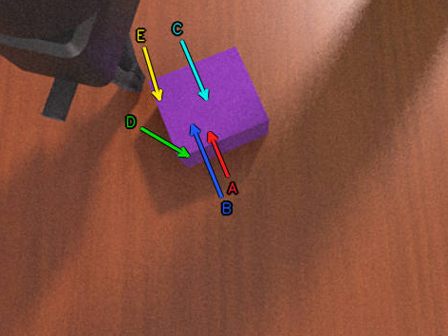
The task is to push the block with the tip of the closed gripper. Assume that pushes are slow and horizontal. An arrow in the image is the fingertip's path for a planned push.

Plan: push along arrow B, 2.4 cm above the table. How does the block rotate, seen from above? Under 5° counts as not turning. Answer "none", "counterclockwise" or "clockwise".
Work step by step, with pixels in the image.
The push goes from [221, 196] to [192, 126].
In the image, it goes mostly up.
The center of mass is at [211, 109].
The push's line passes left of the center of mass.
Pushing up, left of the center of mass, turns it clockwise.
Answer: clockwise
